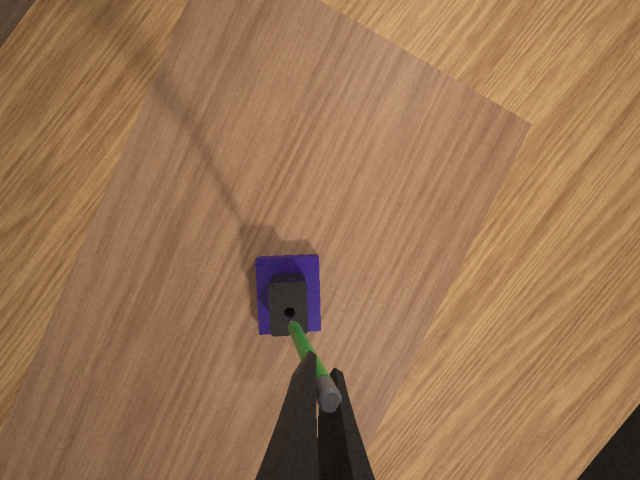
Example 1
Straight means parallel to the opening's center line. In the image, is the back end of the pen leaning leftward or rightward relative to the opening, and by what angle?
Rightward, 6°

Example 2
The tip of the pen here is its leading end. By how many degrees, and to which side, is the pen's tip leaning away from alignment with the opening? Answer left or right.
6 degrees, left

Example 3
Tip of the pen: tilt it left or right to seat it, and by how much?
Right by 6°

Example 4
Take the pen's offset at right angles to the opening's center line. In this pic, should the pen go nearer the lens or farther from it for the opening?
Farther

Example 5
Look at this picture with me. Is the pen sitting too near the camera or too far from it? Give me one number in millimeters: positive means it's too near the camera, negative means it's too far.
+2.2 mm

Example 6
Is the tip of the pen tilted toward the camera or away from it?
away

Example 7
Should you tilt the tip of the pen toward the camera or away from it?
toward

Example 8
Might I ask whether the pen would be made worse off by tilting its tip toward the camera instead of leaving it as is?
No

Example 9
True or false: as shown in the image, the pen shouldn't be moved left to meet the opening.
False

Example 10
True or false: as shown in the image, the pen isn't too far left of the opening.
True
